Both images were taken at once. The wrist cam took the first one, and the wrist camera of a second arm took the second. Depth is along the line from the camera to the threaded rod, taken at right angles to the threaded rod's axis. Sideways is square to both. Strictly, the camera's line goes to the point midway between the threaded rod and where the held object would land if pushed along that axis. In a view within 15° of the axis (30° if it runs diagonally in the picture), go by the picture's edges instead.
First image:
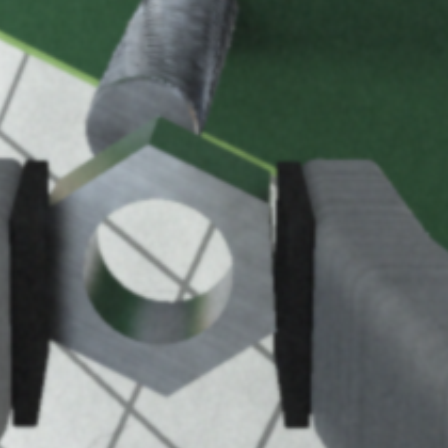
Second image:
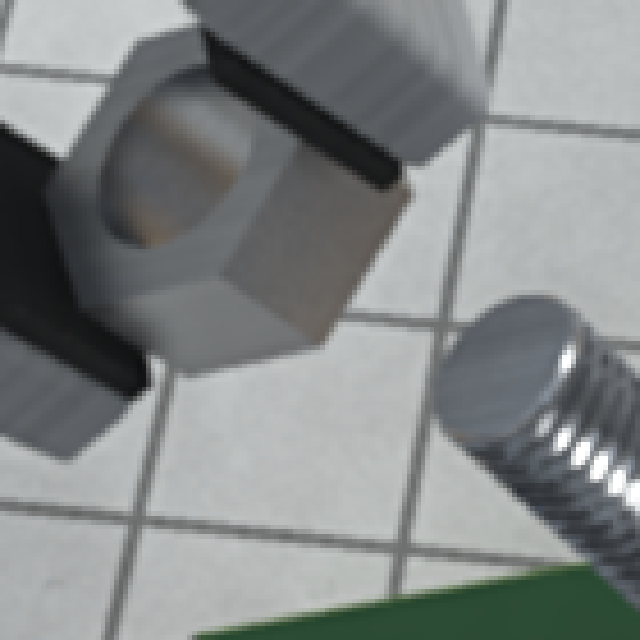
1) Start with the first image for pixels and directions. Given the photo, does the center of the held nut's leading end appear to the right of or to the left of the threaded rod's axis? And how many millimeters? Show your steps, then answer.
Leading end at [167, 234], threaded rod at [141, 132]
Gap along the axis ≈ 16.5 mm
Pushed straight on, it lands at [189, 162]
Its miss has a component of 55.6 px to the right
Scale that way ≈ 10.01 px/mm
Offset = 55.6 / 10.01 = 5.6 mm
=> Right, 5.6 mm
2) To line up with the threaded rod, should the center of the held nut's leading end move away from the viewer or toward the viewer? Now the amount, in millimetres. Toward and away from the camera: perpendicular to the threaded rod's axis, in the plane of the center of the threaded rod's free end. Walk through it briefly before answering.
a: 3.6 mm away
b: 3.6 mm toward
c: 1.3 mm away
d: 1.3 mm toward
The first image: leading end at [167, 234], threaded rod at [141, 132]
The second image: leading end at [281, 230], threaded rod at [500, 363]
Let g be the gap along the axis, d the offset away from the first image's camera, and s the offset to the right in the first image
s ≈ 5.6 mm
In the first image it looks 7.6 mm out along the axis: 0.4 g + 0.92 d - 0.04 s = 7.6
In the second image it looks 15.9 mm out along the axis: 0.79 g + 0.47 d + 0.4 s = 15.9
Solving: g = 16.5 mm, d = 1.3 mm
=> d
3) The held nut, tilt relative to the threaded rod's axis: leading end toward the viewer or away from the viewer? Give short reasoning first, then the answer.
Leading end at [167, 234]
10 mm back along its center line: [157, 271]
If it were straight, that would be at [151, 285]
The difference has a component of 14.4 px toward the viewer
At about 10.65 px/mm, that's 14.4 / 10.65 = 1.4 mm
Its tail end leans asin(1.4 / 10) = 8° that way, so its leading end points away from the viewer
=> Away
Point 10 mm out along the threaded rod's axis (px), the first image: [125, 172]
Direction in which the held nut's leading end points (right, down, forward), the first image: [0.08, -0.15, 0.99]
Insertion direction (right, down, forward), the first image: [0.13, -0.27, 0.95]
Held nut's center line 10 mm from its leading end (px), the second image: [177, 156]
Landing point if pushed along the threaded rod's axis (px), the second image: [434, 371]
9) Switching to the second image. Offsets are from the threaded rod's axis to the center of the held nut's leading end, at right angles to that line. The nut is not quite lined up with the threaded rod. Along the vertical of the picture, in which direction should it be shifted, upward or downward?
Upward
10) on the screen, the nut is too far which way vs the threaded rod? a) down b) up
a
